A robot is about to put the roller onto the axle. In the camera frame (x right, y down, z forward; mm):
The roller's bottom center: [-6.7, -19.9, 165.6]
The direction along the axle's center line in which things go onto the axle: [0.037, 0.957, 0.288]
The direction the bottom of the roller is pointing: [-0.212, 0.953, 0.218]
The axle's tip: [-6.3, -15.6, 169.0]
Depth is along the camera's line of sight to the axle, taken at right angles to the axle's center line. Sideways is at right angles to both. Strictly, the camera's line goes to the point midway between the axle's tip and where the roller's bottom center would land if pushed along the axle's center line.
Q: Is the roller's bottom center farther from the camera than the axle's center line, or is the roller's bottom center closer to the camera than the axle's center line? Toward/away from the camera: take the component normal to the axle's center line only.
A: closer
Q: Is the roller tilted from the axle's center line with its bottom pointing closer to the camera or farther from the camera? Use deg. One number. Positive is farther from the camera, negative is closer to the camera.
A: -3.2
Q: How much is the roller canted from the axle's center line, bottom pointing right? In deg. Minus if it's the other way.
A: -14.5
